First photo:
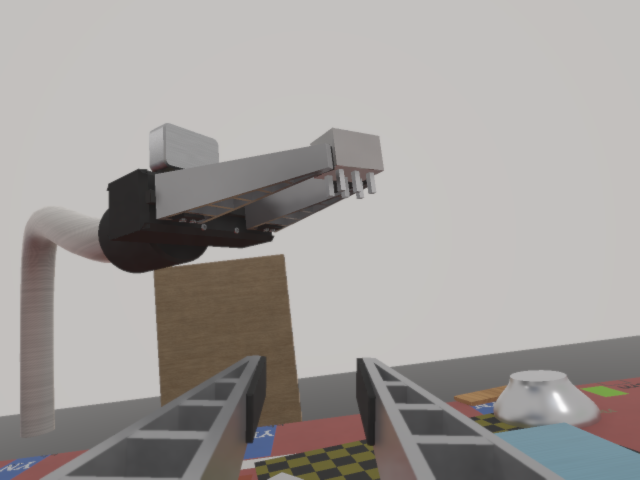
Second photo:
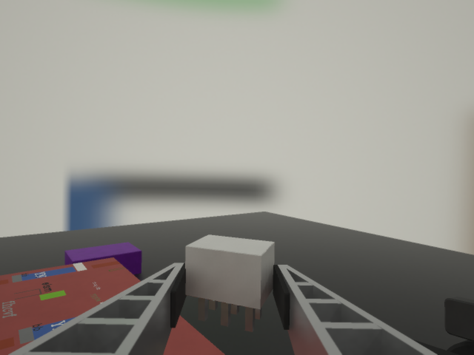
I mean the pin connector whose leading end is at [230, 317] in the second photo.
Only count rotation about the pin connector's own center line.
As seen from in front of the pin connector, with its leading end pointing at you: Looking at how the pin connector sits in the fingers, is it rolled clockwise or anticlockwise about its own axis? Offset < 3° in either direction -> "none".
anticlockwise
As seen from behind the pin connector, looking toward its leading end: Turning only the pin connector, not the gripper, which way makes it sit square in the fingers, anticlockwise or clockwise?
anticlockwise
